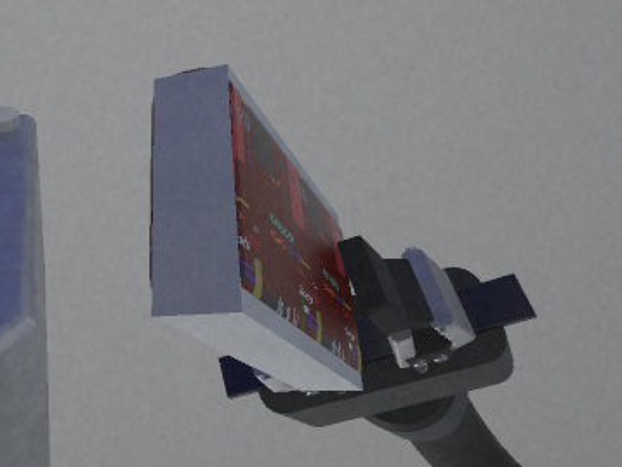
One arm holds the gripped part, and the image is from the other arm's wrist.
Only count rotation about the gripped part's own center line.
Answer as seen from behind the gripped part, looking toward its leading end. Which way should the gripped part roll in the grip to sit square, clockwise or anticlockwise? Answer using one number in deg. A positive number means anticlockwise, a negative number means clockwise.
-13
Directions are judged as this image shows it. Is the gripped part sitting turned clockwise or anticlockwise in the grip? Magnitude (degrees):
clockwise, 13 deg
